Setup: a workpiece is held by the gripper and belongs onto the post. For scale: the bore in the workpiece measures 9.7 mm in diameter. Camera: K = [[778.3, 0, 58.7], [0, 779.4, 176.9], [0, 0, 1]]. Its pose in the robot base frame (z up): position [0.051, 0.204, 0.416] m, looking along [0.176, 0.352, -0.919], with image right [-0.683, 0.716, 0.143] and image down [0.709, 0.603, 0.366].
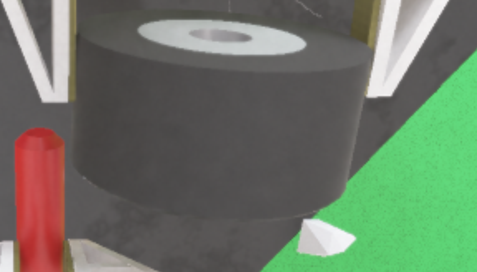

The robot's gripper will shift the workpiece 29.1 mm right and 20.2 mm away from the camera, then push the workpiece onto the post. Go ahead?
Not yet. That move goes the wrong way. Swing the workpiece's rear end 3 degrees left, pivoting on its leading end. Shift the workpiece 29.1 mm left and 20.2 mm away from the camera. Then guide it straight on.
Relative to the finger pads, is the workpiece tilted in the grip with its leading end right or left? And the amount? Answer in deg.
Left, 3 degrees
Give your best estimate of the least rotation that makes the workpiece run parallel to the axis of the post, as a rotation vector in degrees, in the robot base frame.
[0, 0, 3]
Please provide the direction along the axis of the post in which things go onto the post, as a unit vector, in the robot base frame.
[0.72, 0.69, -0.01]
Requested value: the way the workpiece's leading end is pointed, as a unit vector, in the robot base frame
[0.75, 0.66, -0.01]
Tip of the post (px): (39, 132)
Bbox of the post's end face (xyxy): [24, 127, 53, 137]
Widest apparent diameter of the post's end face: 29 px
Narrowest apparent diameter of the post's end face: 9 px
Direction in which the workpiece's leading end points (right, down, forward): [-0.05, 0.93, 0.38]
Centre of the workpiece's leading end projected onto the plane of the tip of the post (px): (203, 176)
